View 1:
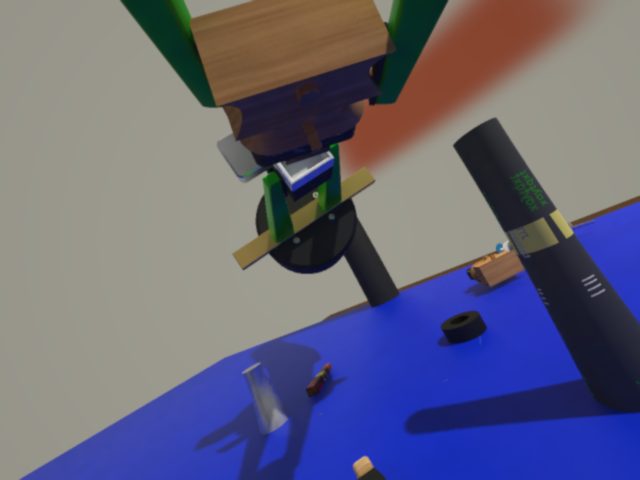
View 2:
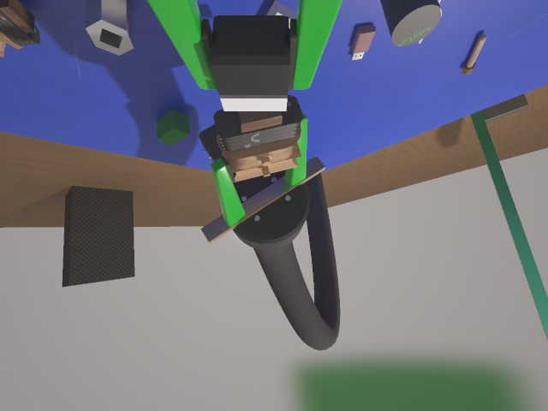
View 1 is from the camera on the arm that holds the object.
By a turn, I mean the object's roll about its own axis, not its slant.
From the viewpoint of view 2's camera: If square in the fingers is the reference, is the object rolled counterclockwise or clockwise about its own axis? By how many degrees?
clockwise, 19°

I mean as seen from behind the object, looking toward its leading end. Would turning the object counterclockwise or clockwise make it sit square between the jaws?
clockwise

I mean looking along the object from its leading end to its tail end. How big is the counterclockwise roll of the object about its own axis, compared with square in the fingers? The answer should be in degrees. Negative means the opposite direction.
-19
